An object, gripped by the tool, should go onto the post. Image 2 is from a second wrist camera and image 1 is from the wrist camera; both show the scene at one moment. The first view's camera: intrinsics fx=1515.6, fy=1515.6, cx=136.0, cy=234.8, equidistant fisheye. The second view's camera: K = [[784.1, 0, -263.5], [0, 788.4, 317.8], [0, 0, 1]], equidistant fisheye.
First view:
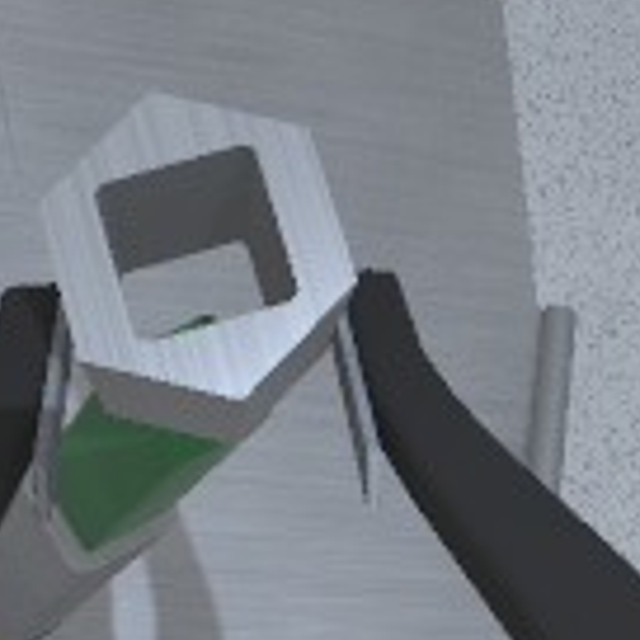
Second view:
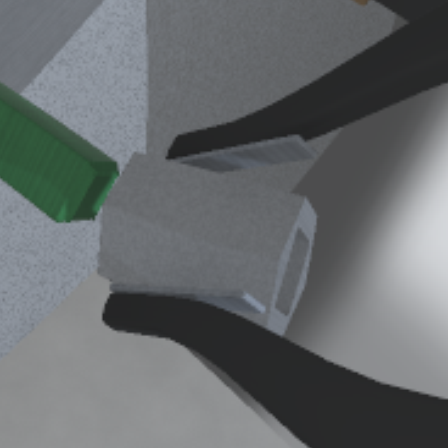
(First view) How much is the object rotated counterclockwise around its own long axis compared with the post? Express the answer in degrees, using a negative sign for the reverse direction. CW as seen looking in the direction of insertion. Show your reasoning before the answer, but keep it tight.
Across its leading end, its midline runs from (89, 351) to (307, 289)
Matched to the post, that would run from (100, 377) to (296, 264)
So it's rolled about 15° clockwise
So: -15

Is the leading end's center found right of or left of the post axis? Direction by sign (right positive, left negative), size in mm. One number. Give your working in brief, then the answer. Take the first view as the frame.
Leading end at (199, 320), post at (197, 382)
Gap along the axis ≈ 6.2 mm
Pushed straight on, it lands at (181, 342)
Its miss has a component of 15.4 px left
Scale that way ≈ 9.56 px/mm
Offset = 15.4 / 9.56 = 1.6 mm
So: -1.6

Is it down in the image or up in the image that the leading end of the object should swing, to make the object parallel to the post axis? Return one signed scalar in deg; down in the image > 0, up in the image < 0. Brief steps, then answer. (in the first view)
Leading end at (199, 320)
30 mm back along its center line: (195, 247)
If it were straight, that would be at (306, 184)
The difference has a component of 65.1 px down in the image
At about 11.36 px/mm, that's 65.1 / 11.36 = 5.7 mm
Its tail end leans asin(5.7 / 30) = 11° that way, so its leading end points up in the image
So: +11

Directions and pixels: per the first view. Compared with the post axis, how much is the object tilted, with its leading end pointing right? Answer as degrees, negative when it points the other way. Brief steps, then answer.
Leading end at (199, 320)
30 mm back along its center line: (195, 247)
If it were straight, that would be at (306, 184)
The difference has a component of 106.1 px left
At about 12.04 px/mm, that's 106.1 / 12.04 = 8.8 mm
Its tail end leans asin(8.8 / 30) = 17° that way, so its leading end points right
So: +17

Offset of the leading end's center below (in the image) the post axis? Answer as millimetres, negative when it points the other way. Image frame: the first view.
-4.2

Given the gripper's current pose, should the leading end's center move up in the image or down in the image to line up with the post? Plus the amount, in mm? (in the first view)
4.2 mm down
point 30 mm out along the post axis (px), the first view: (300, 264)
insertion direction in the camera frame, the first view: [-0.25, 0.41, 0.88]
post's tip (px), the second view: (95, 197)
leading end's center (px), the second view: (129, 220)
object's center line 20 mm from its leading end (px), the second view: (229, 252)
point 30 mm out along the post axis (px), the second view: (225, 303)
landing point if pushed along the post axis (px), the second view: (104, 201)

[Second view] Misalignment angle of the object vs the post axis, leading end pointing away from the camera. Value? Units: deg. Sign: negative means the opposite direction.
+7

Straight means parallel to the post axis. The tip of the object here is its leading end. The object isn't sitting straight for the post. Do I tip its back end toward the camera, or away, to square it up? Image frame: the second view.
Away
